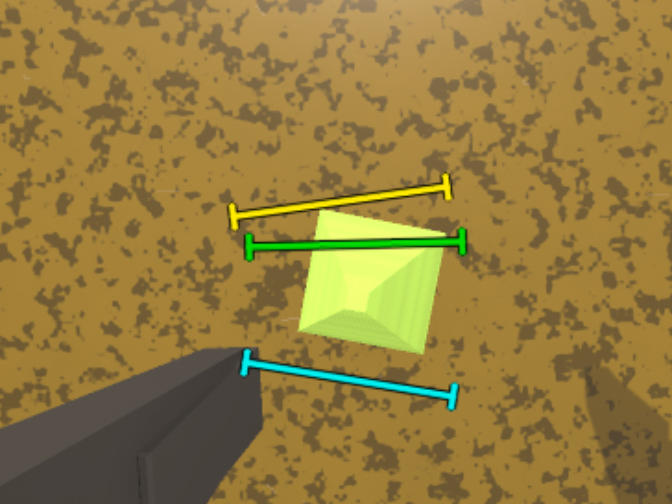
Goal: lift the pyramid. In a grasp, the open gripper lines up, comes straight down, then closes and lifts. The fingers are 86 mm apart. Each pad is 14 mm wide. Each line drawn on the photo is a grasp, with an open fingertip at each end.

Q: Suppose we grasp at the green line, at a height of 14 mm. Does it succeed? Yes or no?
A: No
